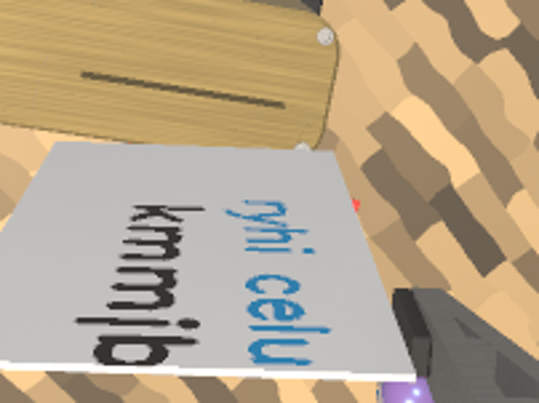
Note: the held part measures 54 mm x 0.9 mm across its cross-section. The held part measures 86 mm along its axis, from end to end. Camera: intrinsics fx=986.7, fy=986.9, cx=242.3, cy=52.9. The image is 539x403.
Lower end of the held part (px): (194, 147)
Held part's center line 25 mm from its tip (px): (190, 189)
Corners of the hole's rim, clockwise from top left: (83, 71), (284, 102), (283, 108), (82, 78)
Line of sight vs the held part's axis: 17°
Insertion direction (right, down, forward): [-0.11, -0.18, 0.98]
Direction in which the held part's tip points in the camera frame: [-0.02, -0.19, 0.98]
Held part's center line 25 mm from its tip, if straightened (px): (204, 188)
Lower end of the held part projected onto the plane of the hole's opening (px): (177, 74)
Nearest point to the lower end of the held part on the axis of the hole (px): (205, 168)
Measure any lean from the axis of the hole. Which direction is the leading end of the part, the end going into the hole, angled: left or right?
right
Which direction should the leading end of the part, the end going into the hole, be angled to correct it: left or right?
left
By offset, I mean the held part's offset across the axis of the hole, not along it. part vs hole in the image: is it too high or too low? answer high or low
high
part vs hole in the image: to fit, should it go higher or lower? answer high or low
low
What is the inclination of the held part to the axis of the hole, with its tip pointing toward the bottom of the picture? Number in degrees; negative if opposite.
0
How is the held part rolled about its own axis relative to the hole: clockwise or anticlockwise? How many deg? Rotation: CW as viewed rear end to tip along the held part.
8° anticlockwise
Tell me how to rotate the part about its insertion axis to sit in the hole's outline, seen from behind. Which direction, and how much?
Clockwise, 8 degrees
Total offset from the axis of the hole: 4.7 mm
